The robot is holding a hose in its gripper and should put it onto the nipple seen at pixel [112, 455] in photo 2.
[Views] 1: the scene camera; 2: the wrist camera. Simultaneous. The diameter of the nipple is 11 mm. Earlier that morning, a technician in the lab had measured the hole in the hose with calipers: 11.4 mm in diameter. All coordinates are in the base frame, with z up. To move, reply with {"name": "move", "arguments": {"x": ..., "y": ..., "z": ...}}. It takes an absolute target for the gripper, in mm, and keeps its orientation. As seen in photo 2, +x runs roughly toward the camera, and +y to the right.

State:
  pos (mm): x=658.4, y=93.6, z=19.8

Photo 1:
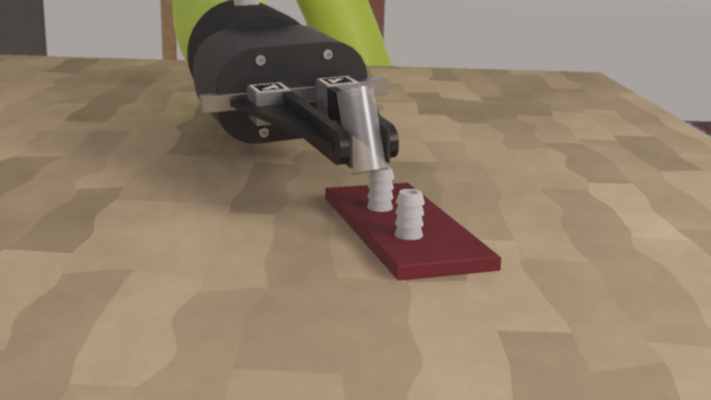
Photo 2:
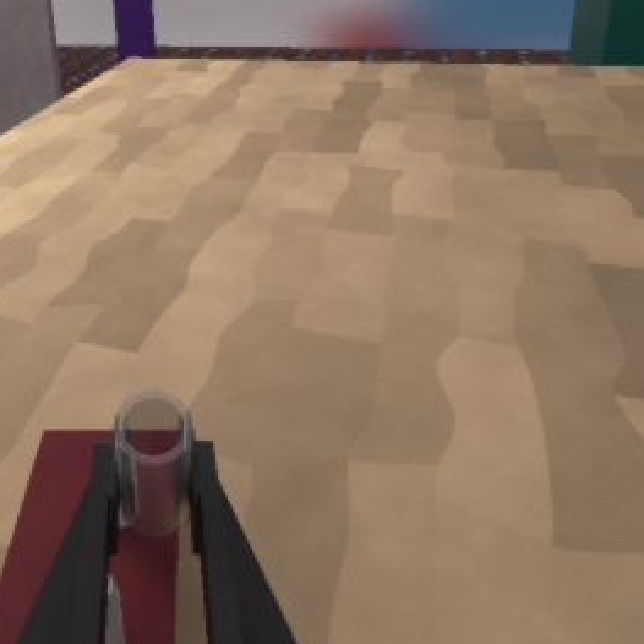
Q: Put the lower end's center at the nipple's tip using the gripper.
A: {"name": "move", "arguments": {"x": 640.4, "y": 81.9, "z": 16.0}}
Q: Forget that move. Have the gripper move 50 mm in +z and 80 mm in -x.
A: {"name": "move", "arguments": {"x": 578.4, "y": 93.6, "z": 69.8}}
